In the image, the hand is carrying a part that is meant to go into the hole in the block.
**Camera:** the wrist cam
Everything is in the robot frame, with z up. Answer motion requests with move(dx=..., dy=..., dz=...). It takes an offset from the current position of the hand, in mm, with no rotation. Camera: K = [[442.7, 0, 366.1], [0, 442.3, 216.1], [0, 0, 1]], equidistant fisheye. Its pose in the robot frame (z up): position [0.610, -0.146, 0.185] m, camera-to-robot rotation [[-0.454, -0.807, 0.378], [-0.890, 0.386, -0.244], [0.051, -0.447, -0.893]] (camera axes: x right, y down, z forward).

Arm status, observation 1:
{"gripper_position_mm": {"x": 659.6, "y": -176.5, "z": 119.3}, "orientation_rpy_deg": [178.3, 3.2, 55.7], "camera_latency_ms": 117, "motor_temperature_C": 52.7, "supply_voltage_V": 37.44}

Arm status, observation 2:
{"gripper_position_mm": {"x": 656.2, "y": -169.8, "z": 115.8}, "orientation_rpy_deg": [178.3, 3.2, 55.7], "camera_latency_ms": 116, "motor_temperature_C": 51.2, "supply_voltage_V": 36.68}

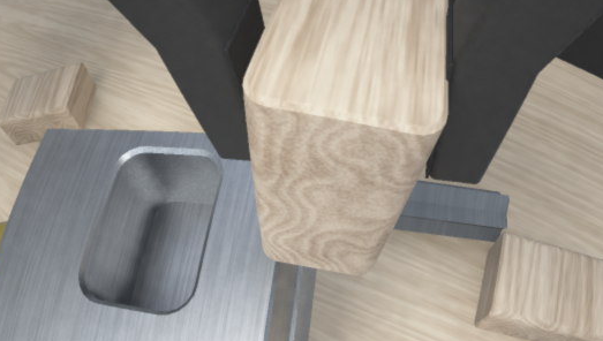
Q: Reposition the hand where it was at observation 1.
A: move(dx=3.4, dy=-6.7, dz=3.5)

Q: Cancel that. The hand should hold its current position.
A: move(dx=0.0, dy=0.0, dz=0.0)

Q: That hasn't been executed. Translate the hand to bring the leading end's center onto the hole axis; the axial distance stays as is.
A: move(dx=16.9, dy=45.7, dz=0.0)
